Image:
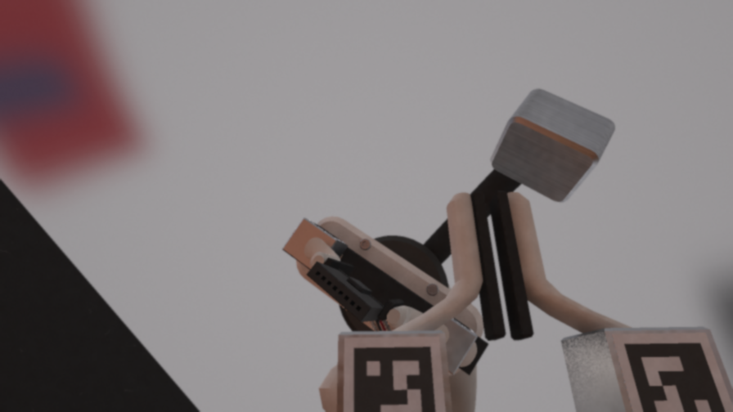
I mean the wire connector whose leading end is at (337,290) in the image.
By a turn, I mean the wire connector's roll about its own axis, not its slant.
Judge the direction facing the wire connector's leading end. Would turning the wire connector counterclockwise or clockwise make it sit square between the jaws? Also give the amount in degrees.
4° counterclockwise
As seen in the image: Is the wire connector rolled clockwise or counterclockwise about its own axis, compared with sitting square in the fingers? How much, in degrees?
4° clockwise
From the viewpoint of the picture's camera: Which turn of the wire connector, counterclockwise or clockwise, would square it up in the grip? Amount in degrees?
4° counterclockwise
